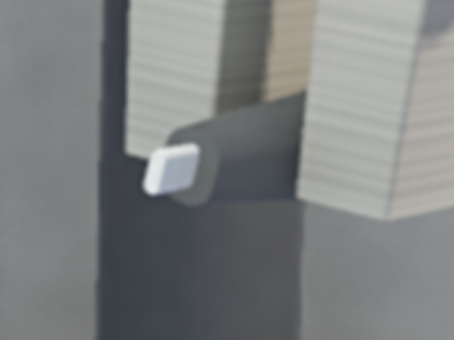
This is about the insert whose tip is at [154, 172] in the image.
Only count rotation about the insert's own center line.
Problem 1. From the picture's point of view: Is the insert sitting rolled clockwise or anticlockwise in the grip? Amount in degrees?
clockwise, 9.7°
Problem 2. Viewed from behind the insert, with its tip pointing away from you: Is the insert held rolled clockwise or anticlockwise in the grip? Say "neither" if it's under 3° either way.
anticlockwise
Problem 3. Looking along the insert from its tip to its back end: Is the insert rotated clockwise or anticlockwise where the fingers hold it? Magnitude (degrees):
clockwise, 9.7°
